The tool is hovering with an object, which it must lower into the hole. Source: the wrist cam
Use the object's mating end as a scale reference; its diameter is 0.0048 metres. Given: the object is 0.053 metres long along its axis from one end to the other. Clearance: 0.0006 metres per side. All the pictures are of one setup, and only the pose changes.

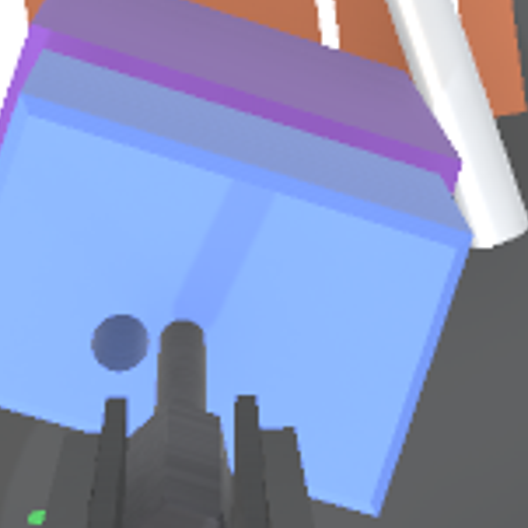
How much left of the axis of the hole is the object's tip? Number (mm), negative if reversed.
-6.3
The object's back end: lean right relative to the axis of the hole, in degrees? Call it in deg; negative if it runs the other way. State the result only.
0
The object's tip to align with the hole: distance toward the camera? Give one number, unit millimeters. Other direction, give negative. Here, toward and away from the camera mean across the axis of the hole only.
-0.8
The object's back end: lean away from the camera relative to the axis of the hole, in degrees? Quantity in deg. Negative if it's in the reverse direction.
0
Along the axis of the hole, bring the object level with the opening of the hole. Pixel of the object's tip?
(182, 337)

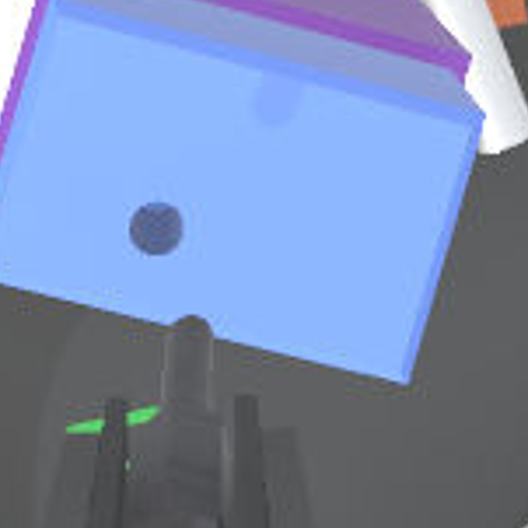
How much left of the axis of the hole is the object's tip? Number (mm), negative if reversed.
-3.6
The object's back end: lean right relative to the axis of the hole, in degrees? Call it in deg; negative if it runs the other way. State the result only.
-2
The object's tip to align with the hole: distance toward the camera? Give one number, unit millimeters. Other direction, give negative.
8.4
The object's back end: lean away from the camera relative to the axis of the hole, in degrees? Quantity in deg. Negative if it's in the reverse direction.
0
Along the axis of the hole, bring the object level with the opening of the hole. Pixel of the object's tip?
(189, 304)

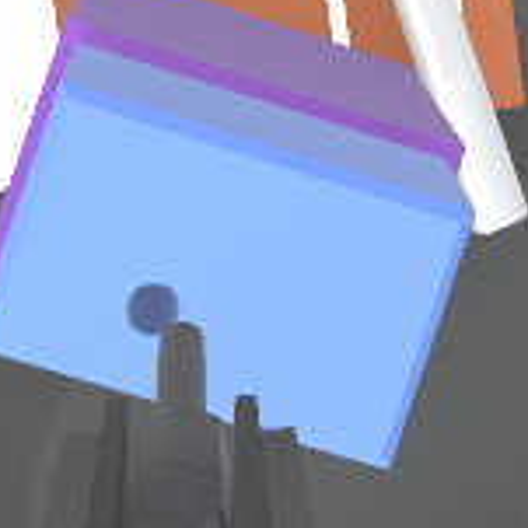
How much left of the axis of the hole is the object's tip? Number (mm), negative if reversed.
-3.3
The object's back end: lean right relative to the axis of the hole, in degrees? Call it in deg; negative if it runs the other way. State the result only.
0
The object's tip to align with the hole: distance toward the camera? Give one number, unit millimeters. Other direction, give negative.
-2.0
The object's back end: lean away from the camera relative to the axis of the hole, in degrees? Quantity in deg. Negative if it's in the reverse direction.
0
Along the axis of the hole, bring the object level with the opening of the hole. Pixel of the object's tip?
(183, 291)

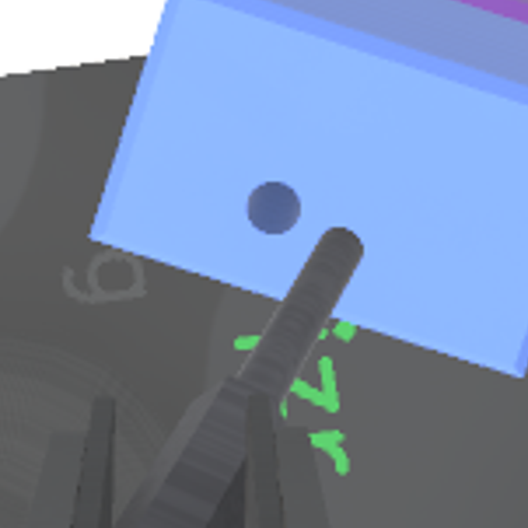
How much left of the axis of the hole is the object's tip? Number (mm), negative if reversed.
-7.9
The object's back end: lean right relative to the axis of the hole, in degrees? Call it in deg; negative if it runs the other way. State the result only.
-10
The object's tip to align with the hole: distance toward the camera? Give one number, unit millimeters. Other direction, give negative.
-2.2
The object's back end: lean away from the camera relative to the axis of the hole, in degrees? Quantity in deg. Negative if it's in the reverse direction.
12
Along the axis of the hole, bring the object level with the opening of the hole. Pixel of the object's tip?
(349, 206)

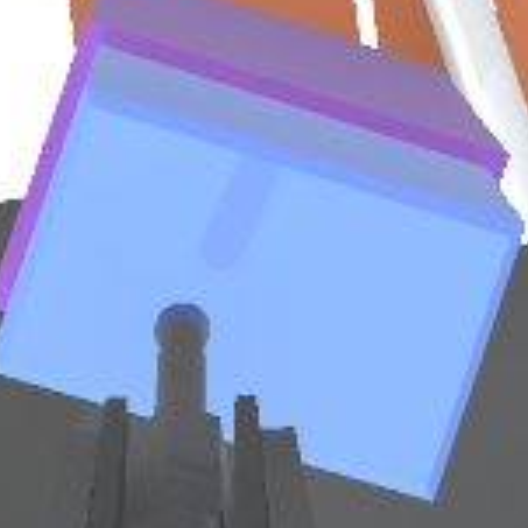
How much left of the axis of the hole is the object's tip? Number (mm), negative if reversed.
0.0
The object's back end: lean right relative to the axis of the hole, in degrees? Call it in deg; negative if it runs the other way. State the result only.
0
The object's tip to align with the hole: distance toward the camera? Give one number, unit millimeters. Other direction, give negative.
0.0
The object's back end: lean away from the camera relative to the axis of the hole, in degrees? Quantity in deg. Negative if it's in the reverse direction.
0
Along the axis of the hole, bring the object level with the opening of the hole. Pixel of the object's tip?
(182, 330)

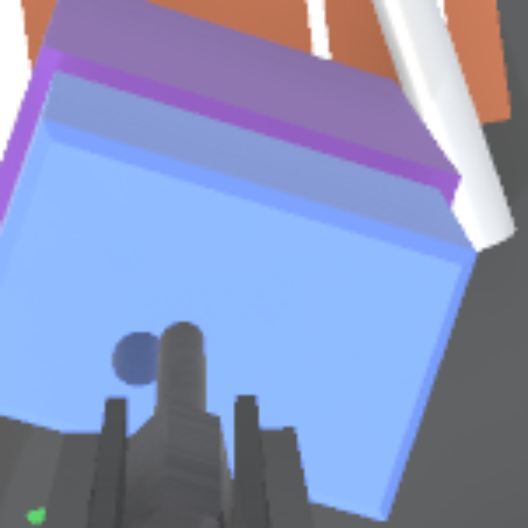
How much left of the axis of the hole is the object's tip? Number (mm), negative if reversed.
-4.4
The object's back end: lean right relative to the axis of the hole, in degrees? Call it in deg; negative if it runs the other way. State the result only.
-2
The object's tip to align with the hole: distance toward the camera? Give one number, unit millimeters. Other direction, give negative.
-4.2
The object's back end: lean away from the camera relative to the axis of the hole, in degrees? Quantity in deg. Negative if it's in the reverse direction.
-1
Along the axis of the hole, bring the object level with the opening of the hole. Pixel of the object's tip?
(180, 317)
